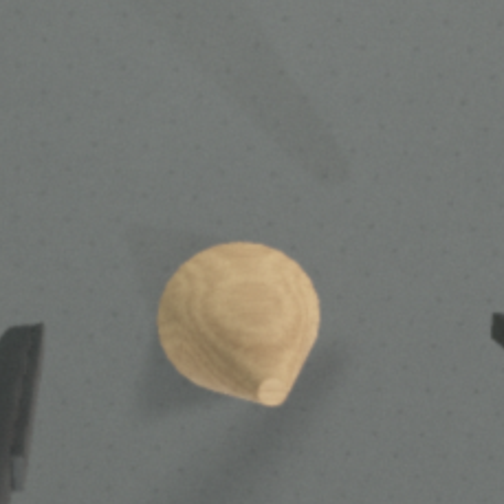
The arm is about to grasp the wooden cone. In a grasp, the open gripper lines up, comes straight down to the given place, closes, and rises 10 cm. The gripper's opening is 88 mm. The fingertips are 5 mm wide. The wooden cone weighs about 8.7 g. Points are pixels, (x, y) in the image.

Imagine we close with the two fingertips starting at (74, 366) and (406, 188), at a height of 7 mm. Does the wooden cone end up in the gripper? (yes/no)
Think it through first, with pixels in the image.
Way in: clear.
The fingers overlap it by 9 mm from their tips.
They meet a corner or a slope.
That's too steep for friction to hold.
Answer: no
